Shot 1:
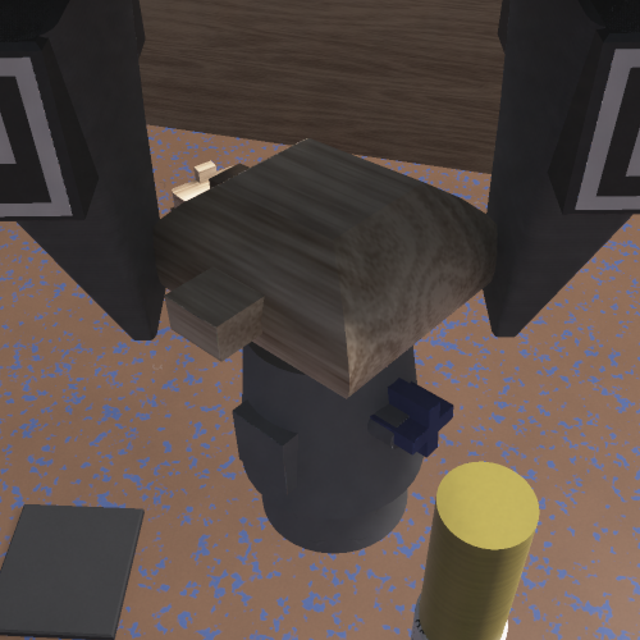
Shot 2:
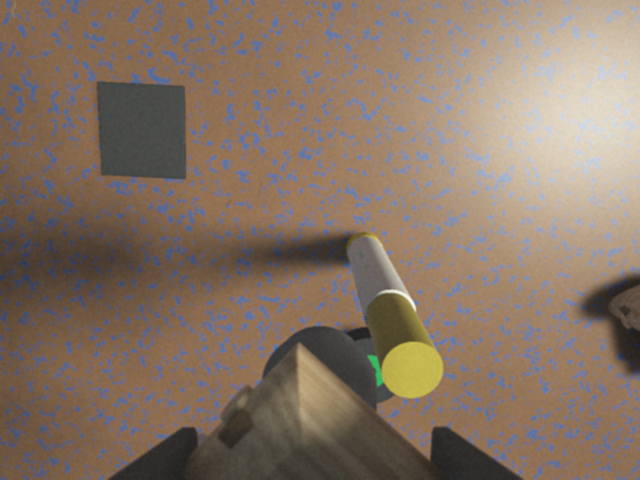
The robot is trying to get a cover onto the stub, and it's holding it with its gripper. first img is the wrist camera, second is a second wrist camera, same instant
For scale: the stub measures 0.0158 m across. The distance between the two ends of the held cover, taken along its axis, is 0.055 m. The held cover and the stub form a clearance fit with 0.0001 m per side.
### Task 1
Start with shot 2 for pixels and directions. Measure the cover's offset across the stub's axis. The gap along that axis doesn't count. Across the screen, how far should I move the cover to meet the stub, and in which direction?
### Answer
22.9 mm to the right

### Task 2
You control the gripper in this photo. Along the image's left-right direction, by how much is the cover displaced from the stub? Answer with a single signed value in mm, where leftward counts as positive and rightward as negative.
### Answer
+22.9 mm

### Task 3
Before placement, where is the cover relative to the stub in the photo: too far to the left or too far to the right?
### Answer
It's too far to the left.

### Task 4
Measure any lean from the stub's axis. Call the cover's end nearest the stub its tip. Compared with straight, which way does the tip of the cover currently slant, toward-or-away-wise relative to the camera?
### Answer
Away from the camera

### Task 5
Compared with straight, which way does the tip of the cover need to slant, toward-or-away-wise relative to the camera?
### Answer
Toward the camera

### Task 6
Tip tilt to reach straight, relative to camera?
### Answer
6° toward the camera.

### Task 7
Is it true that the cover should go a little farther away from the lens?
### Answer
Yes

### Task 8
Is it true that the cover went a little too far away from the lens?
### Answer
No
